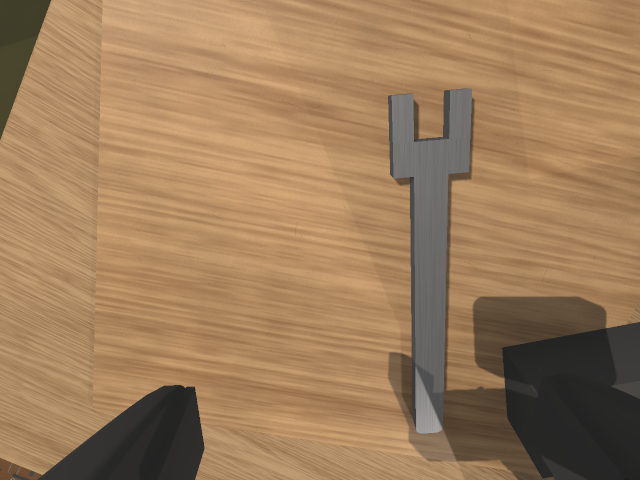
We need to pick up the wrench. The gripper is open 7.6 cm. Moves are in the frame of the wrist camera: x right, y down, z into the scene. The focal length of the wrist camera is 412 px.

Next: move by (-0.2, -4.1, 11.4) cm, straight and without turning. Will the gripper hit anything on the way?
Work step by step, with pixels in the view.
Path of the gripper's tip: (367, 412) to (338, 235)
Height above the table: 15.3 cm to 3.2 cm
Nothing is in the way.
Answer: No
